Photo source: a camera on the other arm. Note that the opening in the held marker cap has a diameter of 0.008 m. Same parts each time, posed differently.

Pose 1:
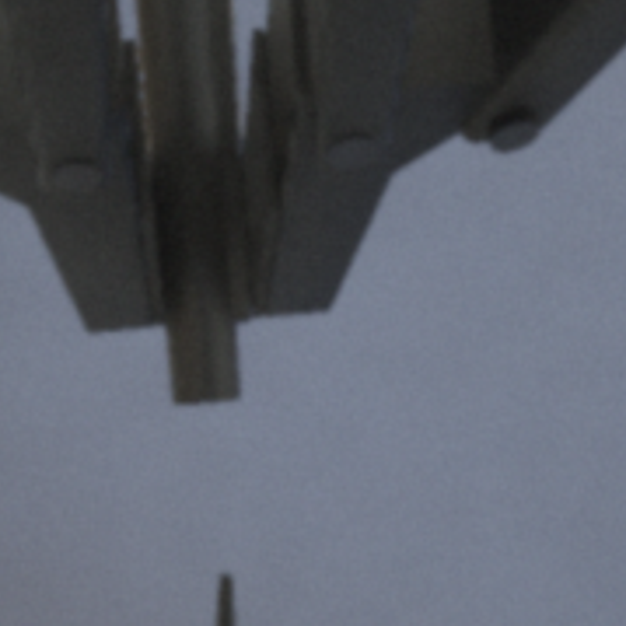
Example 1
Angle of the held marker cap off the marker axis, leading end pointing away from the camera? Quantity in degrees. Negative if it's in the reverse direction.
0
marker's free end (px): [225, 574]
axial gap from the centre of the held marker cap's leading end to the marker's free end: 25.3 mm

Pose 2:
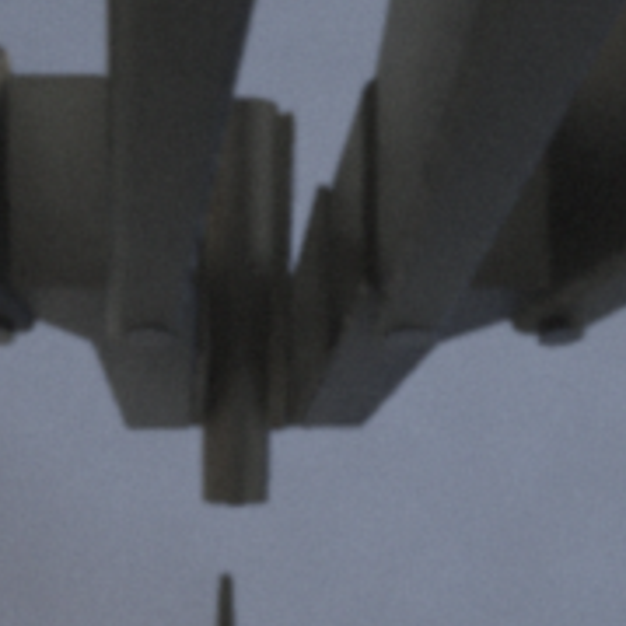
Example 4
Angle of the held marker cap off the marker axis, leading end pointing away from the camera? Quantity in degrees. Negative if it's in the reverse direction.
0
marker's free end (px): [225, 574]
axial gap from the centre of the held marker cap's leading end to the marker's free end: 11.2 mm

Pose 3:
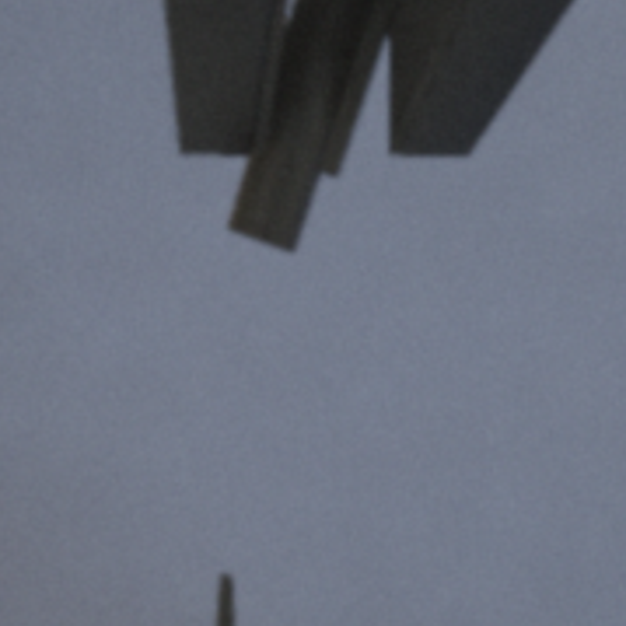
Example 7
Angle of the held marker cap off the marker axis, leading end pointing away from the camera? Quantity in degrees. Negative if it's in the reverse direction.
8
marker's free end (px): [225, 574]
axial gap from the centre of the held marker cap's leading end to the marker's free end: 46.5 mm

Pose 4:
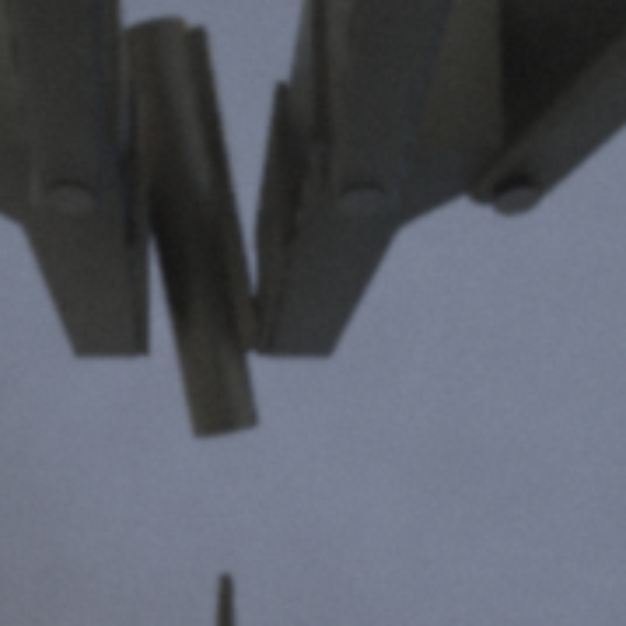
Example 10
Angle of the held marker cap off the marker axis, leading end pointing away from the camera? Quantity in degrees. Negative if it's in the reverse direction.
1
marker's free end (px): [225, 574]
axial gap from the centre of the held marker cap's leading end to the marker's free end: 21.1 mm

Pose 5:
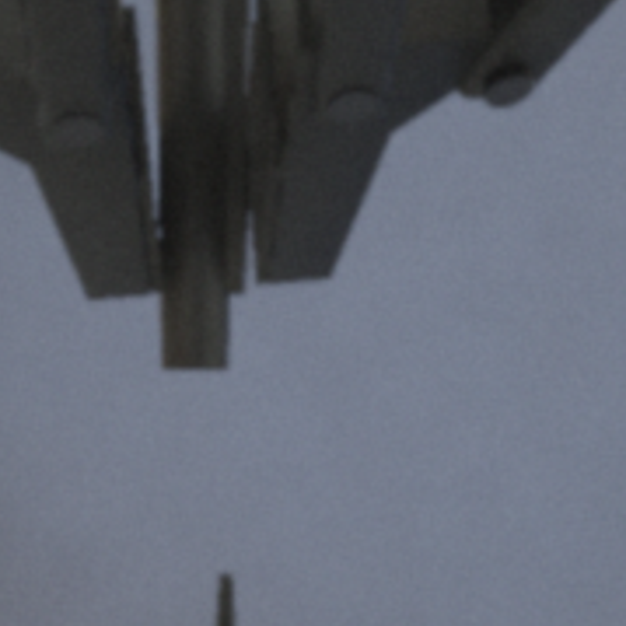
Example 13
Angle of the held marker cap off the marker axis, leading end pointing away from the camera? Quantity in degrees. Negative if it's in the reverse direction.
2
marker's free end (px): [225, 574]
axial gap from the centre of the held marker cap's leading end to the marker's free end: 29.7 mm
